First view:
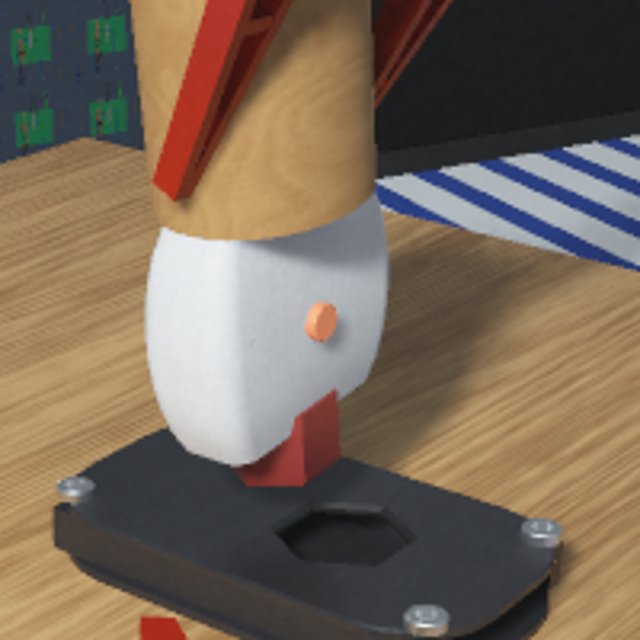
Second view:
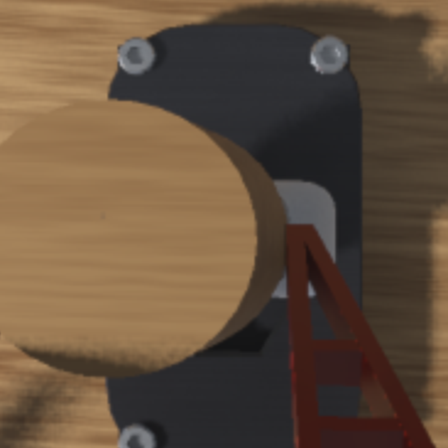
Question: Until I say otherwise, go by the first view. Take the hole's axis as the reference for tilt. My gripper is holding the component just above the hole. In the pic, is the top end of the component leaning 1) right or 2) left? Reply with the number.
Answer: 2
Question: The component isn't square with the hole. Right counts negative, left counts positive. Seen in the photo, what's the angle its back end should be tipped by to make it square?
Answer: -5°
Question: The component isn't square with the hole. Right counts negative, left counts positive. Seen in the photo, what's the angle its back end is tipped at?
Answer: 5°
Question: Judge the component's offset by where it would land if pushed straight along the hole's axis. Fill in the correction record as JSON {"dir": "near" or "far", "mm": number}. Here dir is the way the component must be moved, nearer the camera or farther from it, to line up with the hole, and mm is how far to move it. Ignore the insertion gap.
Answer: {"dir": "near", "mm": 4}
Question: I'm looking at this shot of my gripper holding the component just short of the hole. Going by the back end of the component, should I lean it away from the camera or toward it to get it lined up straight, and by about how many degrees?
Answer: Away from the camera, 4°
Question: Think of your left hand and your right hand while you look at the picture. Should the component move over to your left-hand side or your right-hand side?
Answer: It should move over to the right-hand side.
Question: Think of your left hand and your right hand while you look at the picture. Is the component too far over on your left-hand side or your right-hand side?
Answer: It's too far over on the left-hand side.
